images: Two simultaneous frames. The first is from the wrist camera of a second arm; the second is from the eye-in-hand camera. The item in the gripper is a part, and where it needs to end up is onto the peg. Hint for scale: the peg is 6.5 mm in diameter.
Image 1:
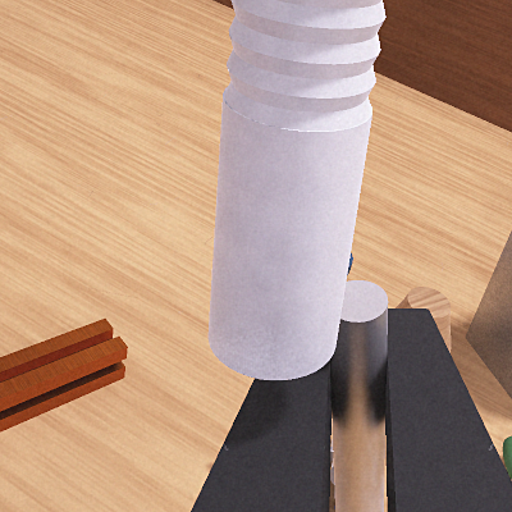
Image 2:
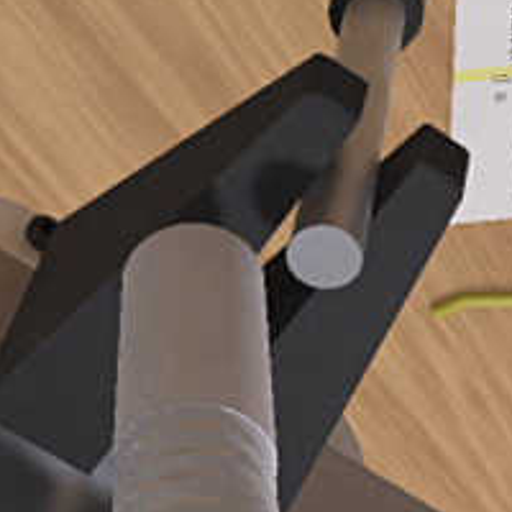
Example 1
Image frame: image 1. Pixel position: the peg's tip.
(357, 300)

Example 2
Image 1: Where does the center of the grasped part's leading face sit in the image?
(272, 338)

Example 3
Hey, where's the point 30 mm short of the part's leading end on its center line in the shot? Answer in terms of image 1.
(305, 38)

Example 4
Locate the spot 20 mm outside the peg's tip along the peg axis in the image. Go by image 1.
(356, 140)

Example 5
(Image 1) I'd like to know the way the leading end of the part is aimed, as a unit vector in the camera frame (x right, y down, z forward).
[-0.14, 0.88, 0.45]

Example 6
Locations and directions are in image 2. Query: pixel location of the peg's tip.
(324, 257)

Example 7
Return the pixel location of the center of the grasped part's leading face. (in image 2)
(193, 282)

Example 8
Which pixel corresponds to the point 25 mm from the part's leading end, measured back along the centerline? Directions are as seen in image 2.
(194, 470)

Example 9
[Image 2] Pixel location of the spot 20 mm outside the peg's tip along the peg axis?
(293, 405)

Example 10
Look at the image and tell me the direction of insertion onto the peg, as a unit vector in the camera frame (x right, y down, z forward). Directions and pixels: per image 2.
[0.19, -0.65, 0.73]

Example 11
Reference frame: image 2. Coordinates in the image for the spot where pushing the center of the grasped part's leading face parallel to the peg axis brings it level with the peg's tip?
(198, 266)

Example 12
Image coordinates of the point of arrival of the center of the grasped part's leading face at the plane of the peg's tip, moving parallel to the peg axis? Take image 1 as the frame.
(274, 355)

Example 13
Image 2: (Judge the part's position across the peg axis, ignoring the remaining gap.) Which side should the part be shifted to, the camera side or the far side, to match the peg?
The camera side, 4.3 mm.

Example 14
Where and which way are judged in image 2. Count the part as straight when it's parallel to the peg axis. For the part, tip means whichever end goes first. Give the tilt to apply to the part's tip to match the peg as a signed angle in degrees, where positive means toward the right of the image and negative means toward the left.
+10°

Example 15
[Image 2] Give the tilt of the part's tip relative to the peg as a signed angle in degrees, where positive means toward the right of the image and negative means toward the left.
-10°

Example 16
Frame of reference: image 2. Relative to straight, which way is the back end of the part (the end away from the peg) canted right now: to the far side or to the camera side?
Camera side

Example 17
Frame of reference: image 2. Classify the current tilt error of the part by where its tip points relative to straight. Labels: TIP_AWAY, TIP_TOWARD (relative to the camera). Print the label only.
TIP_AWAY

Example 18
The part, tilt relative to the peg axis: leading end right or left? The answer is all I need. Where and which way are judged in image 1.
left
